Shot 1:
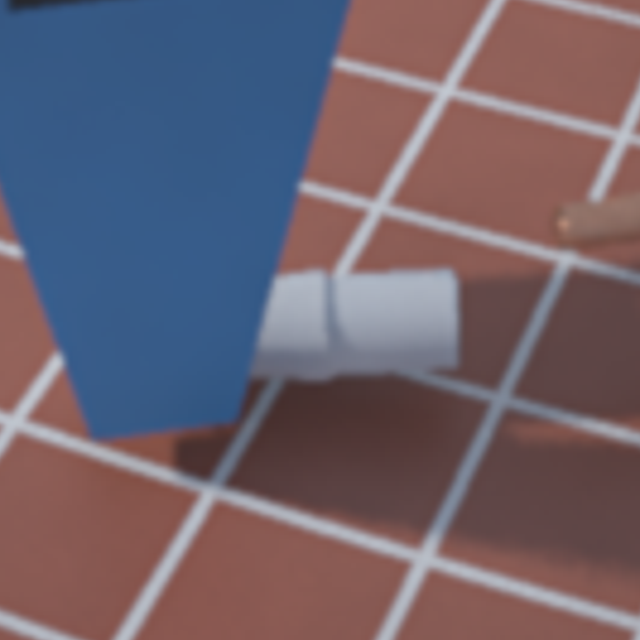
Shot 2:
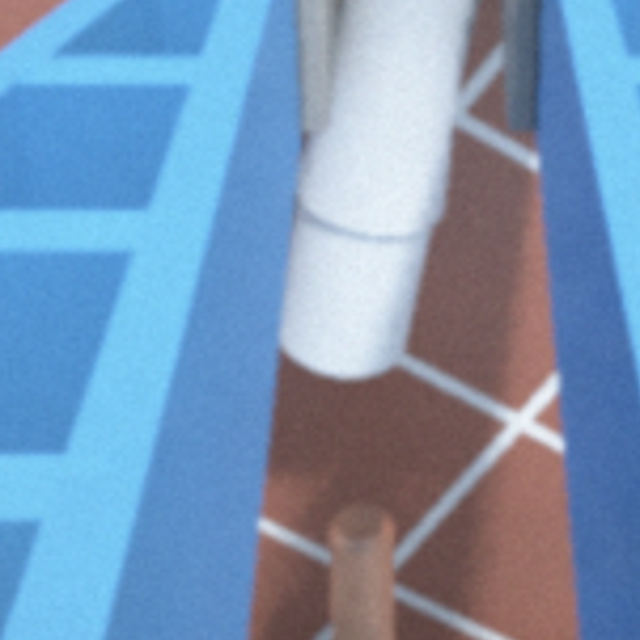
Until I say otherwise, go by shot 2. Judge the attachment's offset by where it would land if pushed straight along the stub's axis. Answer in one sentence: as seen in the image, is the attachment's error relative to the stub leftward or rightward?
Its error is leftward.

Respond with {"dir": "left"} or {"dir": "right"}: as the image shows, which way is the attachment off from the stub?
{"dir": "left"}

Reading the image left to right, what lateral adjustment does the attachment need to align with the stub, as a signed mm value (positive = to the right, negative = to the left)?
+1.4 mm

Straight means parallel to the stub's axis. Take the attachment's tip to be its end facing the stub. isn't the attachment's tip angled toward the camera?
yes

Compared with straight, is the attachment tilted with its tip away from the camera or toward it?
It's tilted with its tip toward the camera.

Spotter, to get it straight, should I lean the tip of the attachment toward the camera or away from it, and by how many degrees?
Away from the camera, 2°

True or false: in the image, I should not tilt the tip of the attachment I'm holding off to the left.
True

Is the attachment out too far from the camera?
Yes

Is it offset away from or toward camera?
Away
